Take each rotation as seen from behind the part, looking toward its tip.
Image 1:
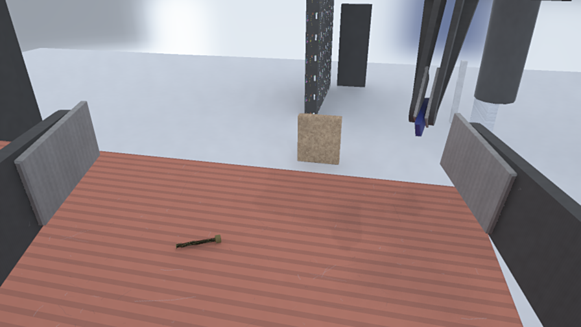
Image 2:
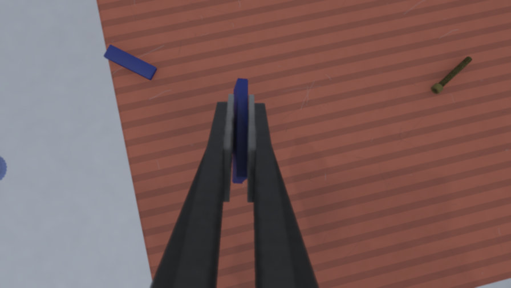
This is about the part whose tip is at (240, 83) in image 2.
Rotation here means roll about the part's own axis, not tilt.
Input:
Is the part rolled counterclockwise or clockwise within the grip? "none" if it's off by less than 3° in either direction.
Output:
clockwise
